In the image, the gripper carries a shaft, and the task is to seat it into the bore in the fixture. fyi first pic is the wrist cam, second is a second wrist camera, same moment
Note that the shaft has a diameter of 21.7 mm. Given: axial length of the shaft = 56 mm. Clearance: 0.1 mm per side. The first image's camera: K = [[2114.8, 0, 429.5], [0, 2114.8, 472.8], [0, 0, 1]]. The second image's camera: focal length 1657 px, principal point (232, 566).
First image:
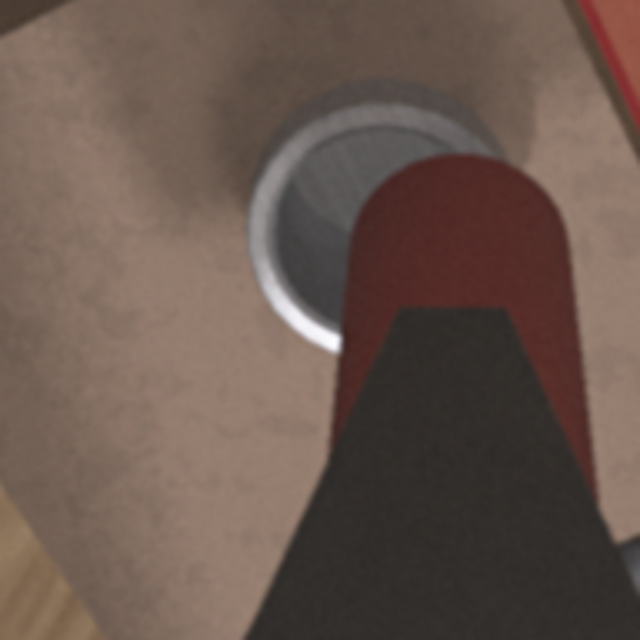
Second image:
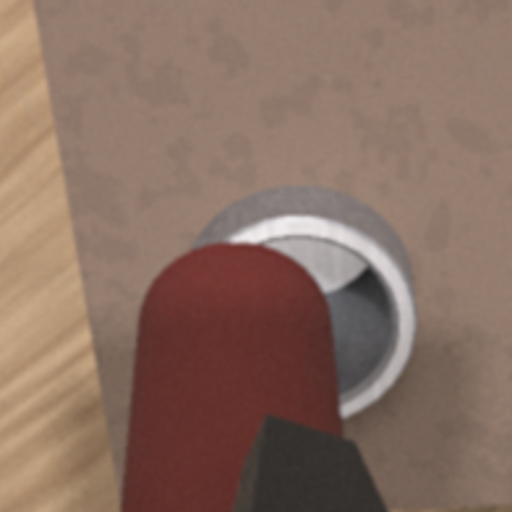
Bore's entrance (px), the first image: (383, 237)
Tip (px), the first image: (459, 256)
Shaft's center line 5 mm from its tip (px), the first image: (459, 278)
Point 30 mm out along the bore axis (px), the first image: (381, 367)
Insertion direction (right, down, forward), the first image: [-0.01, -0.48, 0.88]
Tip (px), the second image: (235, 330)
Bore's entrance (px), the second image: (297, 327)
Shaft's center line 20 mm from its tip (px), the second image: (235, 425)
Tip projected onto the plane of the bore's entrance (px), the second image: (236, 307)
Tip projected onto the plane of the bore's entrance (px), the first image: (458, 236)
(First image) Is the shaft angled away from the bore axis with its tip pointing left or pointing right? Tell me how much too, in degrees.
1 degree right
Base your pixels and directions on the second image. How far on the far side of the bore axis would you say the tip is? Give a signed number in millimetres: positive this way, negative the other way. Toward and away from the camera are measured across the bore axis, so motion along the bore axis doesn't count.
-2.4
